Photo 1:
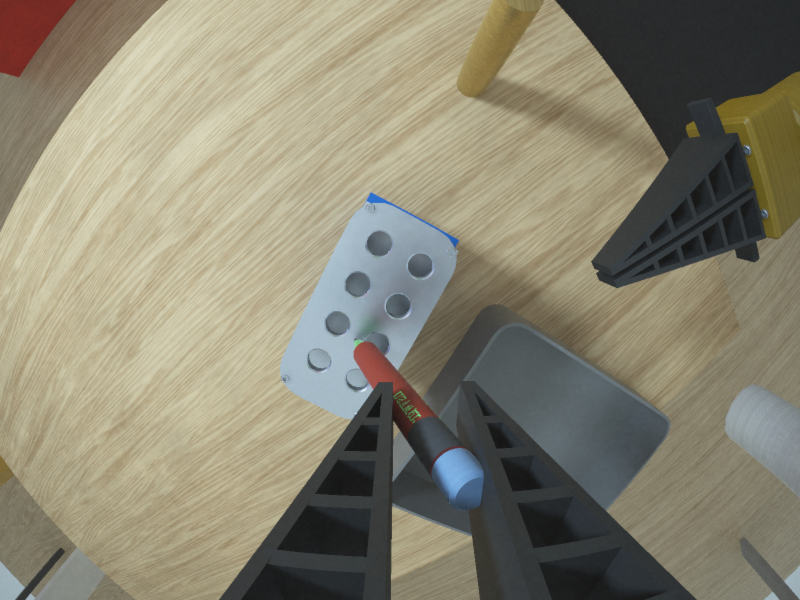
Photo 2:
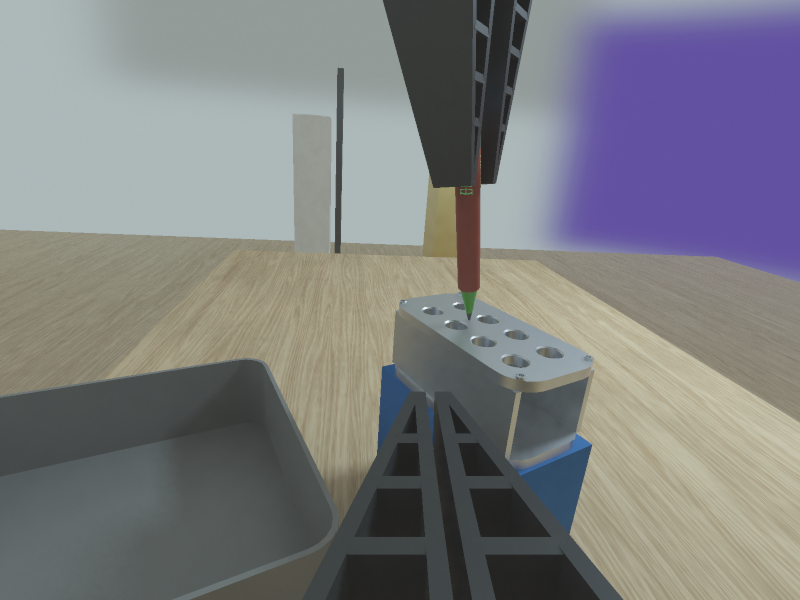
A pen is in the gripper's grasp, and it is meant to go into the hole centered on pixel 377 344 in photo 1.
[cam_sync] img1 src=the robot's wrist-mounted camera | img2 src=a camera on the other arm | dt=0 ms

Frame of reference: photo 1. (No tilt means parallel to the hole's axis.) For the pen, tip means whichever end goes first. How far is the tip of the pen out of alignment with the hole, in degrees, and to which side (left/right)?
18 degrees, left
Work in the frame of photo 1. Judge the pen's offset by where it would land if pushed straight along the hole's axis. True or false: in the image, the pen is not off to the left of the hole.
False
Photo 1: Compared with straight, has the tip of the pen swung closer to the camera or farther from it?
farther
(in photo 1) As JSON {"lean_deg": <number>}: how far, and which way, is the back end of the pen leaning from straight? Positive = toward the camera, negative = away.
{"lean_deg": 5}
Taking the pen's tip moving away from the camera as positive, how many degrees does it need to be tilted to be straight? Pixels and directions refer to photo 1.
-5°
